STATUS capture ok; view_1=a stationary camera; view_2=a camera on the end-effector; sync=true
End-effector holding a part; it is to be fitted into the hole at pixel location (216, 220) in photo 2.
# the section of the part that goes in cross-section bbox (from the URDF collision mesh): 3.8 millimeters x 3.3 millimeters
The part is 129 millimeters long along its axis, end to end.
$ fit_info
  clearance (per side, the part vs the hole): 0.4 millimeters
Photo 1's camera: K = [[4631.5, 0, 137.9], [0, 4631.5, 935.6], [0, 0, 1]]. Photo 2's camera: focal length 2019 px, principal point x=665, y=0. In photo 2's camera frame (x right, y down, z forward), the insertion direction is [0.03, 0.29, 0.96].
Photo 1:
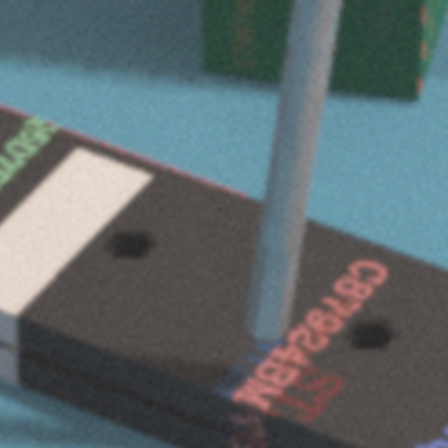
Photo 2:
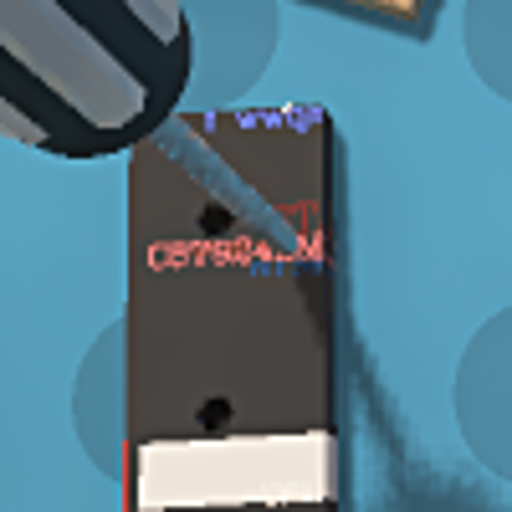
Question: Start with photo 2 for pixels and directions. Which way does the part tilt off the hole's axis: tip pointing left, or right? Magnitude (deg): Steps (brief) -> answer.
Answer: Tip at x=286, y=242
50 mm back along its center line: x=157, y=121
If it were straight, that would be at x=188, y=157
The difference has a component of 34.3 px left
At about 9.38 px/mm, that's 34.3 / 9.38 = 3.7 mm
Its tail end leans asin(3.7 / 50) = 4° that way, so its tip points right
=> Right, 4 degrees
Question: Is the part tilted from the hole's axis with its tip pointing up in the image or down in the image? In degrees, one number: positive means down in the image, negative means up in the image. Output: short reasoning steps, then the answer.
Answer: Tip at x=286, y=242
50 mm back along its center line: x=157, y=121
If it were straight, that would be at x=188, y=157
The difference has a component of 36.4 px up in the image
At about 9.24 px/mm, that's 36.4 / 9.24 = 3.9 mm
Its tail end leans asin(3.9 / 50) = 4° that way, so its tip points down in the image
=> 4
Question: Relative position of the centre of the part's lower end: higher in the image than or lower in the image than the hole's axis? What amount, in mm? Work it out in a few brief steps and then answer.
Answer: Tip at x=286, y=242, hole at x=216, y=220
Gap along the axis ≈ 5.8 mm
Pushed straight in, it lands at x=295, y=250
Its miss has a component of 30.3 px down in the image
Scale that way ≈ 7.5 px/mm
Offset = 30.3 / 7.5 = 4.0 mm
=> Lower, 4.0 mm
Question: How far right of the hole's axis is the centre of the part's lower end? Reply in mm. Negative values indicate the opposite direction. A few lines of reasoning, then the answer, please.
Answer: Tip at x=286, y=242, hole at x=216, y=220
Gap along the axis ≈ 5.8 mm
Pushed straight in, it lands at x=295, y=250
Its miss has a component of 81.3 px right
Scale that way ≈ 7.52 px/mm
Offset = 81.3 / 7.52 = 10.8 mm
=> 10.8
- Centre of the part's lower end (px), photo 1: x=265, y=329
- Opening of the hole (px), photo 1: x=368, y=332
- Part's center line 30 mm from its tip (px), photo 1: x=310, y=45
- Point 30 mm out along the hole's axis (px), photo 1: x=380, y=57
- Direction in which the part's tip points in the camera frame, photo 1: [-0.10, 0.70, 0.71]
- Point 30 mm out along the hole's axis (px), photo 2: x=155, y=172
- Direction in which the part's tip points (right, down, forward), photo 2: [0.10, 0.37, 0.92]
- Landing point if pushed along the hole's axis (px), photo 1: x=264, y=380
